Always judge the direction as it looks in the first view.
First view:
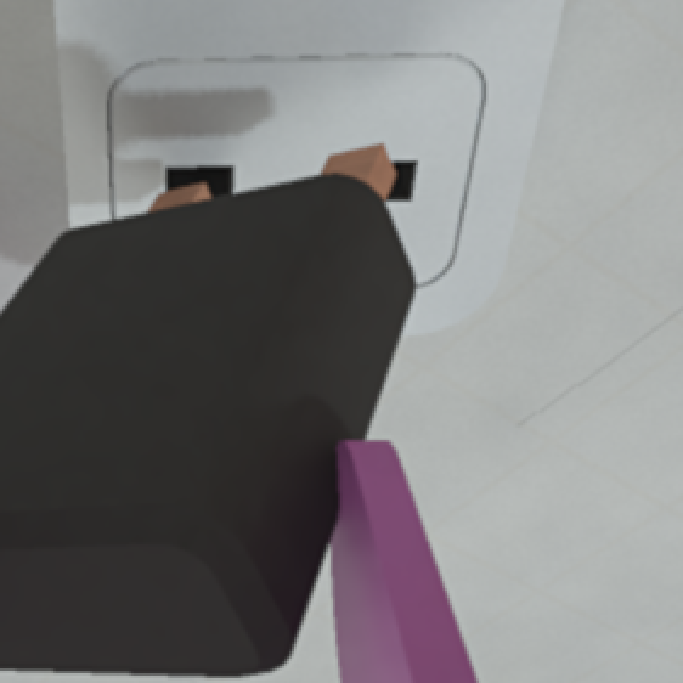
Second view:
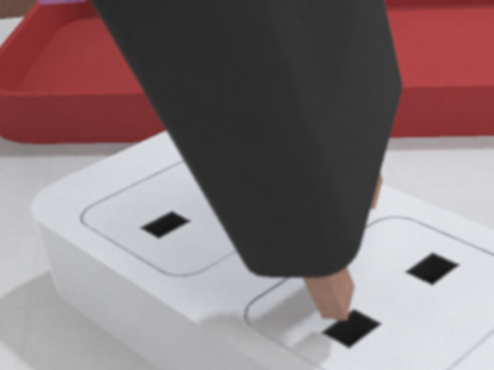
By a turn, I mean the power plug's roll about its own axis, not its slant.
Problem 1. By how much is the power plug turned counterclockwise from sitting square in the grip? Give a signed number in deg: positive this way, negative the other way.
23.6

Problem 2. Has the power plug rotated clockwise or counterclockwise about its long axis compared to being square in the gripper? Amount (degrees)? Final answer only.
23.6° counterclockwise

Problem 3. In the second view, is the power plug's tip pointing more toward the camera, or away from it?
Away
